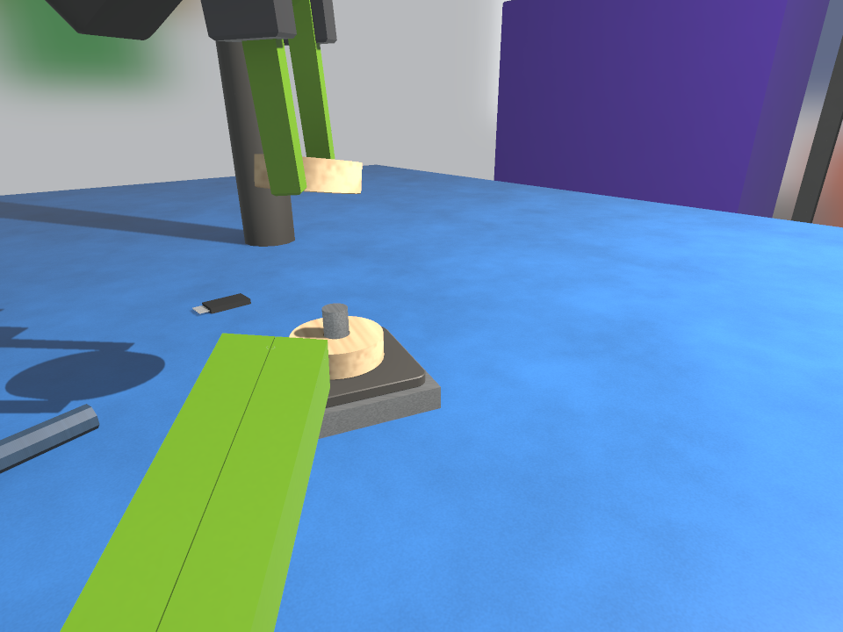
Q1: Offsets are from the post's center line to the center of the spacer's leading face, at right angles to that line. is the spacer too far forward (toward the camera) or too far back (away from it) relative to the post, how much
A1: too far back, 1.7 mm
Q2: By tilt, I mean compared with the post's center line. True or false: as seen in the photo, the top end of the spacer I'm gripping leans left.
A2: False
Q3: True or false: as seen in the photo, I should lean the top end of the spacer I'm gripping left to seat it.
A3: True
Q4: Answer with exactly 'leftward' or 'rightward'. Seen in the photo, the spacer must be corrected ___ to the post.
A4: rightward
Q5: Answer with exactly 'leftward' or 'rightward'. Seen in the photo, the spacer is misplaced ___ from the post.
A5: leftward
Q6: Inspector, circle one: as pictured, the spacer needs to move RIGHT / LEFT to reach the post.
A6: Right
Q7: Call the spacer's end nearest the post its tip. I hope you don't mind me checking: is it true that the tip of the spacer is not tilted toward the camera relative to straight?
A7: No
